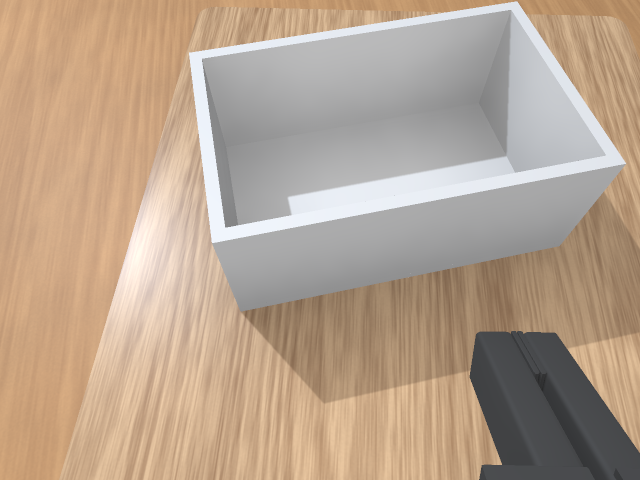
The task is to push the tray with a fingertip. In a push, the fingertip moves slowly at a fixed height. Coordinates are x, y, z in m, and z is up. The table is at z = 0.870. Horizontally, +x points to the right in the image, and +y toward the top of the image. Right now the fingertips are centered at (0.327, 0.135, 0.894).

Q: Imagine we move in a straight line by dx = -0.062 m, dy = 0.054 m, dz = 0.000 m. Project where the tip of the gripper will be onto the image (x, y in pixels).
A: (295, 199)

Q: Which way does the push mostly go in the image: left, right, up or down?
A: left

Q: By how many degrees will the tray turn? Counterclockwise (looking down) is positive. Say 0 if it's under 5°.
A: -25

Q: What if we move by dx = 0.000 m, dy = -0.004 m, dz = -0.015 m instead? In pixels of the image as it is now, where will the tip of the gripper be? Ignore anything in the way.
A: (499, 383)

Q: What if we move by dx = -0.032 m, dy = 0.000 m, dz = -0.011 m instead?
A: (392, 366)

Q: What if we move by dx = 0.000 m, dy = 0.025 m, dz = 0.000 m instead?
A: (495, 275)
